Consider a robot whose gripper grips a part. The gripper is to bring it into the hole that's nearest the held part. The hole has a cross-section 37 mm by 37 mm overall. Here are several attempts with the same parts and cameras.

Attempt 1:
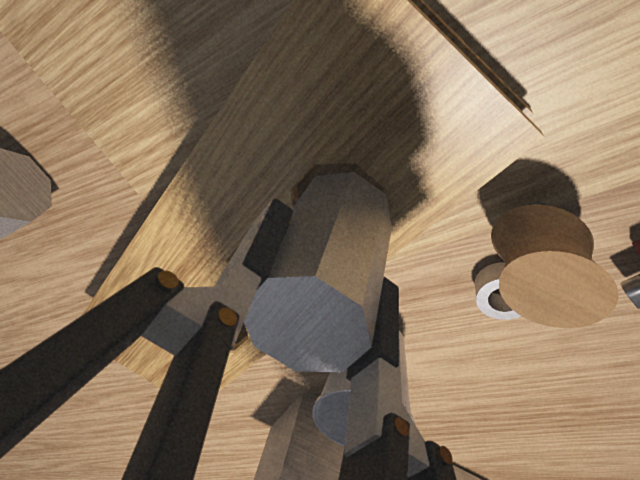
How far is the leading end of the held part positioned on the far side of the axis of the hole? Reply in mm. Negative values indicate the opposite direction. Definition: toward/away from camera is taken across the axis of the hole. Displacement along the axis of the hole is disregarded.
+0.7
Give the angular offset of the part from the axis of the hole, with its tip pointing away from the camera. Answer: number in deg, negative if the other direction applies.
+1
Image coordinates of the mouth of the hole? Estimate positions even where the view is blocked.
(338, 207)
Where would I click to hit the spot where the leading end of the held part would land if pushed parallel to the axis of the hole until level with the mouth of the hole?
(345, 210)

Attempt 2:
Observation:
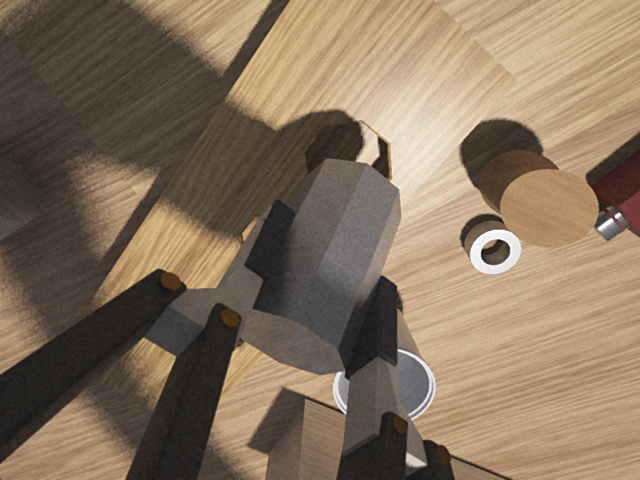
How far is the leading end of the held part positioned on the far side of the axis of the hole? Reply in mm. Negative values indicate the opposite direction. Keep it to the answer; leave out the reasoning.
+2.8
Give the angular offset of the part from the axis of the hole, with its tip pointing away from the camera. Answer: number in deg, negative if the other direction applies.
-27
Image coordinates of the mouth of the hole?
(347, 166)
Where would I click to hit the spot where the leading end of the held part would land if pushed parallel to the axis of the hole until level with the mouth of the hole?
(351, 171)

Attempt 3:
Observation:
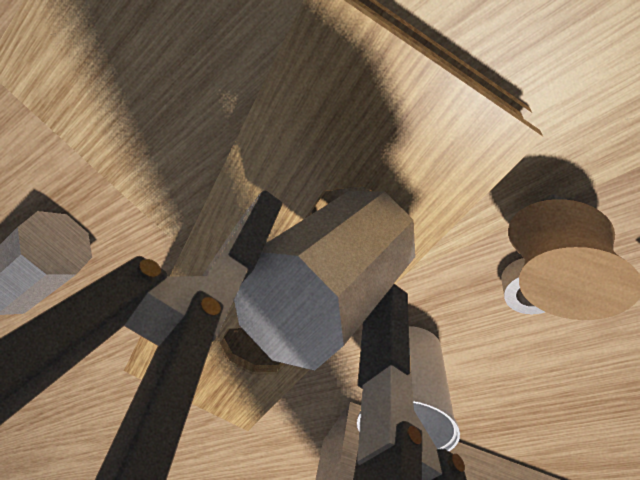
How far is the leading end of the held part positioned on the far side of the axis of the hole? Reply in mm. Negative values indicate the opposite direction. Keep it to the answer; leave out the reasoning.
-3.3
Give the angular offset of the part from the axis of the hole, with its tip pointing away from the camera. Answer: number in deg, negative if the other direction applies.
+10
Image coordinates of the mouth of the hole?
(353, 227)
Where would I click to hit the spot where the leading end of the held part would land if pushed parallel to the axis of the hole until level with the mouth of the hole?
(372, 224)

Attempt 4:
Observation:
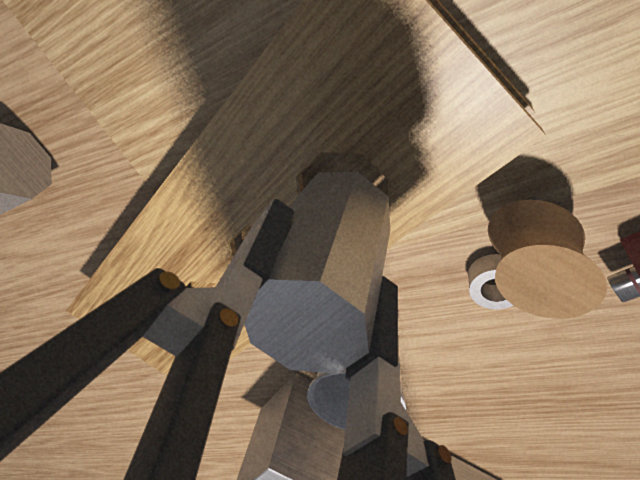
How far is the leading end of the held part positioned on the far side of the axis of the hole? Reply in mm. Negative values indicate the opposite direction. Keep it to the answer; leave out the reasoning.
+1.3
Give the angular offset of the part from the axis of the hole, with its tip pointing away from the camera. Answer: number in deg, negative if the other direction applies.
+1
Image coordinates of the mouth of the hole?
(342, 195)
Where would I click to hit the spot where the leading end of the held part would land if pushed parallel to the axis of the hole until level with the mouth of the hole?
(347, 199)

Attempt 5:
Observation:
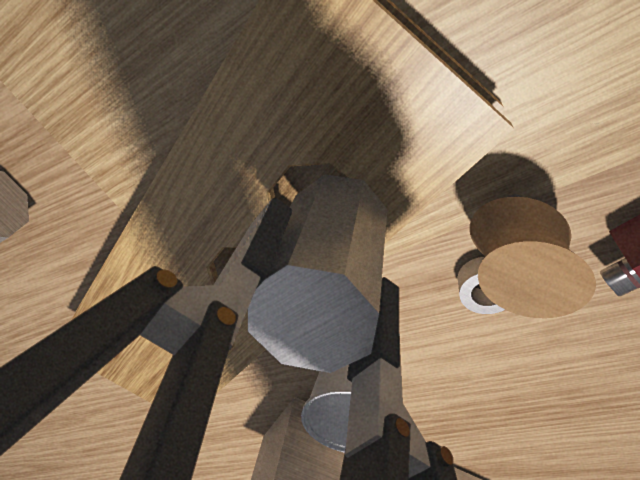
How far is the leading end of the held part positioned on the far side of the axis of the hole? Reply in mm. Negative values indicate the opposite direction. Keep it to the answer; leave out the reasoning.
+0.8
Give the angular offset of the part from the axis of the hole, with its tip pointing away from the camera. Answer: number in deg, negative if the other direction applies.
+4
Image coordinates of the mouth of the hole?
(316, 208)
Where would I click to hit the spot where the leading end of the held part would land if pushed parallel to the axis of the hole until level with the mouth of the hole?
(339, 216)

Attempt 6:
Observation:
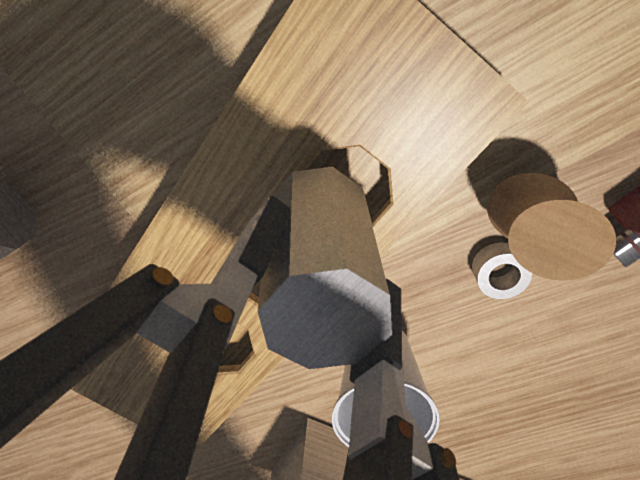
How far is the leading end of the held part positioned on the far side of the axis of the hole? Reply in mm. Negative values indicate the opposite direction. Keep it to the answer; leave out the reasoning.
+4.1
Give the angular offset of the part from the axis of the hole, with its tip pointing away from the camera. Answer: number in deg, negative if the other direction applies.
-7
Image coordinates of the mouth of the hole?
(345, 192)
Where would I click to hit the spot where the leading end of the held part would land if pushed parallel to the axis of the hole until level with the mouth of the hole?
(320, 198)

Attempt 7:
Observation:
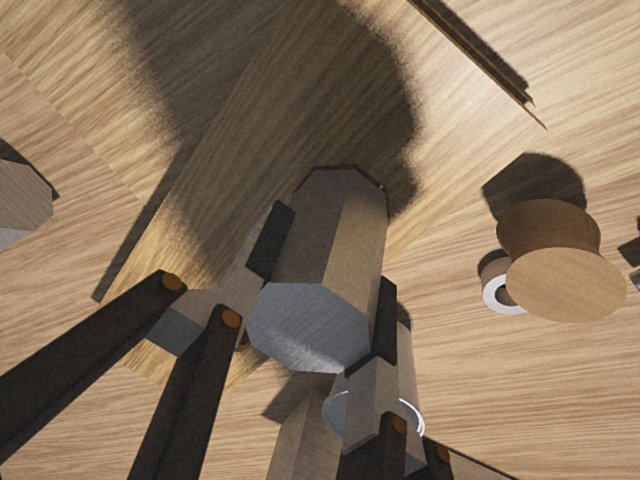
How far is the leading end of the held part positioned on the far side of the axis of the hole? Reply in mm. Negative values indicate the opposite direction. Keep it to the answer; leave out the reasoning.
0.0
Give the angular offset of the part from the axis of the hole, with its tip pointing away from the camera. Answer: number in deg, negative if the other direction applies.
0
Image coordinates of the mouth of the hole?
(341, 208)
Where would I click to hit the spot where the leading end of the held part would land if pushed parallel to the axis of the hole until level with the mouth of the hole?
(341, 208)

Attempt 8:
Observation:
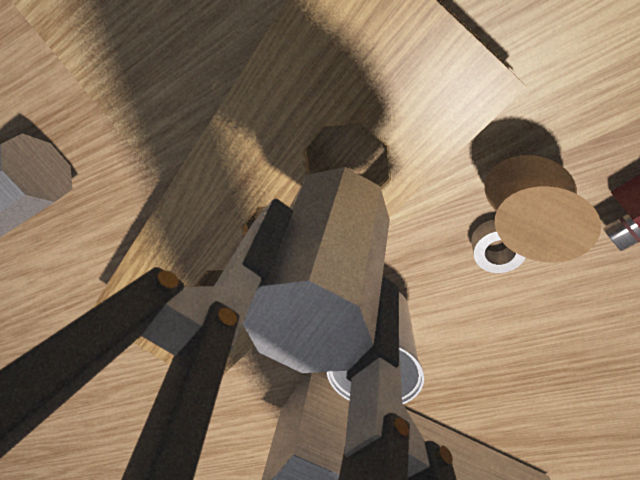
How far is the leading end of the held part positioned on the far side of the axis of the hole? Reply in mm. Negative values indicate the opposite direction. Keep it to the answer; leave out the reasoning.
+5.5
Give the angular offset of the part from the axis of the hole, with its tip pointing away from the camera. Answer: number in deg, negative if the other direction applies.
-4
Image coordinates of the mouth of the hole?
(346, 166)
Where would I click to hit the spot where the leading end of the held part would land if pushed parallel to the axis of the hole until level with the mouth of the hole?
(348, 178)
